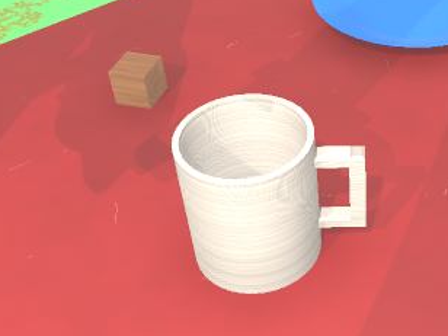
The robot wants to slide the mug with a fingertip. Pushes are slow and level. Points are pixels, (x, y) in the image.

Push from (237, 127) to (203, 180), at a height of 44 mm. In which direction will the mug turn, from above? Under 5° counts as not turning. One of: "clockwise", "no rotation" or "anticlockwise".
anticlockwise
